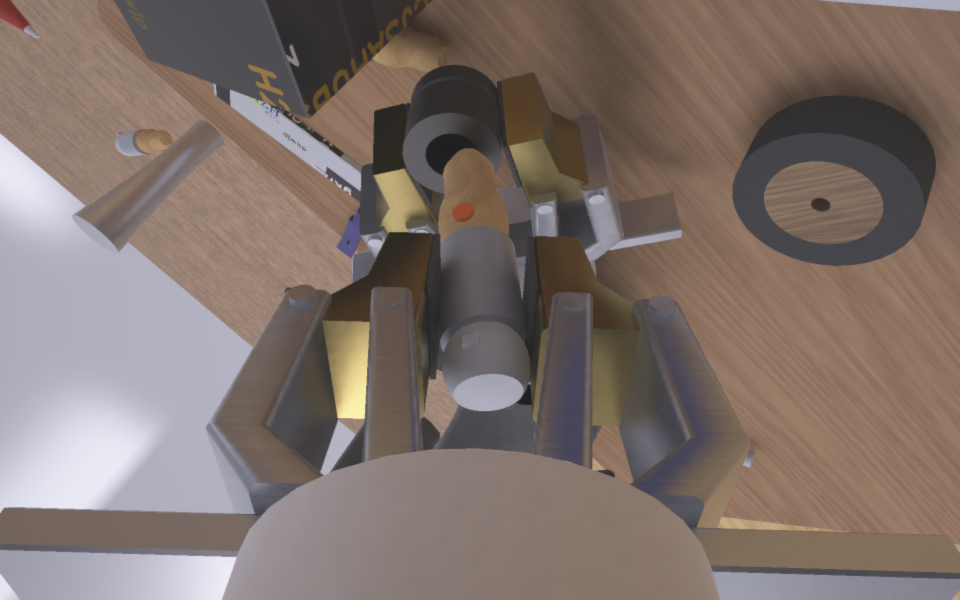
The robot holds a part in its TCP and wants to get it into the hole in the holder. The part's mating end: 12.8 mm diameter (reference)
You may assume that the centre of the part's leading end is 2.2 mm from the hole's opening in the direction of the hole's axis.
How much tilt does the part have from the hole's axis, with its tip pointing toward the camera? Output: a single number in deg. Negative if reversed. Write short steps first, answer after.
If it were straight, the part would be seen about 37° from end-on
It's seen about 38° from end-on
Its back end leans 38 - 37 = 1° away from the camera, so its tip points toward the camera
So: 1

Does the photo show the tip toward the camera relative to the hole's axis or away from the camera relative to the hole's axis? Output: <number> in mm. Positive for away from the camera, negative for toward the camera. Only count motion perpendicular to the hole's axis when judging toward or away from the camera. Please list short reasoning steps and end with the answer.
Tip at (468, 160), hole at (452, 156)
Gap along the axis ≈ 2.2 mm
Pushed straight in, it lands at (468, 155)
Its miss has a component of 2.1 px toward the camera
Scale that way ≈ 3.19 px/mm
Offset = 2.1 / 3.19 = 0.7 mm
So: -0.7

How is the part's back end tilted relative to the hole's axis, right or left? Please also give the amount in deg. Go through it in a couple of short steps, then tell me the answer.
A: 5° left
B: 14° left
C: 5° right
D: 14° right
Tip at (468, 160)
50 mm back along its center line: (481, 314)
If it were straight, that would be at (459, 311)
The difference has a component of 22.6 px right
At about 4.88 px/mm, that's 22.6 / 4.88 = 4.6 mm
Its back end leans asin(4.6 / 50) = 5° that way, so its tip points left
So: C
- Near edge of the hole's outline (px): (453, 133)
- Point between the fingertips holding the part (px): (482, 281)
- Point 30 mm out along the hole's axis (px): (445, 236)
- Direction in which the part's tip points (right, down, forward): [-0.07, -0.77, 0.63]
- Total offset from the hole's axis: 4.2 mm
